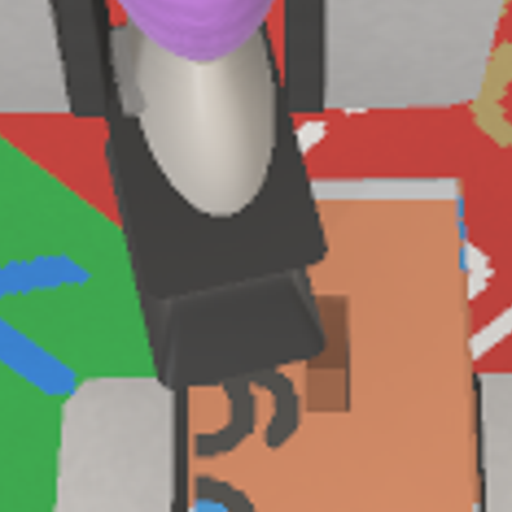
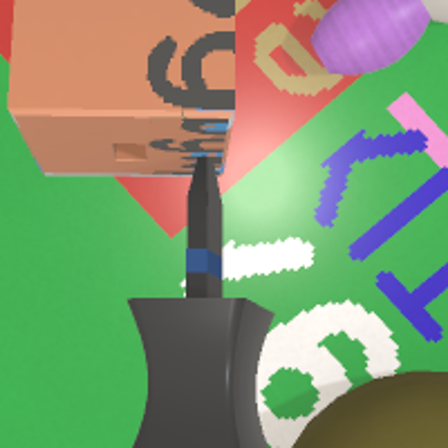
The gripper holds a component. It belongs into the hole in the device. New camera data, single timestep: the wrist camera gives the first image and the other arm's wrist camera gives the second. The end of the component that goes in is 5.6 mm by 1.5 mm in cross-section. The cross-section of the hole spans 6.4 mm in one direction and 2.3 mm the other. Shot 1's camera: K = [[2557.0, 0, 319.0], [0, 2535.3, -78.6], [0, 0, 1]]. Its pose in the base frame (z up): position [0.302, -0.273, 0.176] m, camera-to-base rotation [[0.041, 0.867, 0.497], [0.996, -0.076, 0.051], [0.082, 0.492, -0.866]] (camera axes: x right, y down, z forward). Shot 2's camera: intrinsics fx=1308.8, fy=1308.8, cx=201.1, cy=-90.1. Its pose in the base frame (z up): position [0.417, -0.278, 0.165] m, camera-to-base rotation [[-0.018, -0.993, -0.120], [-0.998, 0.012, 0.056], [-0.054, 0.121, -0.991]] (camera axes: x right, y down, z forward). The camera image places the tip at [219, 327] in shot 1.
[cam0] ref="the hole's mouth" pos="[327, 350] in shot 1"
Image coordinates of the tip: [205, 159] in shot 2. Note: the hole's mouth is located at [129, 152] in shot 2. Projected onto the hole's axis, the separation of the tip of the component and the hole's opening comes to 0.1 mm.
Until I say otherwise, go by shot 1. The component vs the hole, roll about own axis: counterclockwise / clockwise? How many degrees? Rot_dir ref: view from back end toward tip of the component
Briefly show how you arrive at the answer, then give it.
Across its tip, its midline runs from [213, 328] to [225, 325]
Matched to the hole, that would run from [212, 327] to [225, 327]
So it's rolled about 13° counterclockwise
Answer: 13° counterclockwise
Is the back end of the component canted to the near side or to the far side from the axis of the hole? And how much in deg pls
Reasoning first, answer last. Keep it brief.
Tip at [219, 327]
30 mm back along its center line: [198, 49]
If it were straight, that would be at [198, 49]
The difference has a component of 0.0 px to the near side
At about 20.63 px/mm, that's 0.0 / 20.63 = 0.0 mm
Its back end leans asin(0.0 / 30) = 0° that way
Answer: 0°
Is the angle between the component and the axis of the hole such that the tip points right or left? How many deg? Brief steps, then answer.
Tip at [219, 327]
30 mm back along its center line: [198, 49]
If it were straight, that would be at [198, 49]
The difference has a component of 0.0 px left
At about 23.79 px/mm, that's 0.0 / 23.79 = 0.0 mm
Its back end leans asin(0.0 / 30) = 0° that way
Answer: 0°
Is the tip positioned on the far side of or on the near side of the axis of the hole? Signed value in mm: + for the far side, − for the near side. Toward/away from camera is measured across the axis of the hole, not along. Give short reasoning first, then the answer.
Shot 1: tip at [219, 327], hole at [327, 350]
Shot 2: tip at [205, 159], hole at [129, 152]
Let g be the gap along the axis, d the offset away from shot 1's camera, and s the offset to the right in shot 1
s ≈ -5.6 mm
In shot 1 it looks 1.1 mm out along the axis: 0.38 g + 0.92 d + 0.05 s = 1.1
In shot 2 it looks 0.4 mm out along the axis: 0.98 g + 0.19 d + 0.01 s = 0.4
Solving: g = 0.2 mm, d = 1.4 mm
Answer: 1.4
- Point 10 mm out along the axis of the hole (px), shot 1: [328, 272]
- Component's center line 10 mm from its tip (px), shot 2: [204, 299]
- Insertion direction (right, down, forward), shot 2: [0.01, -0.93, 0.37]
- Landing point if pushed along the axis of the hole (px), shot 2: [205, 157]
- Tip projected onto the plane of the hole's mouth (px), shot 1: [219, 328]
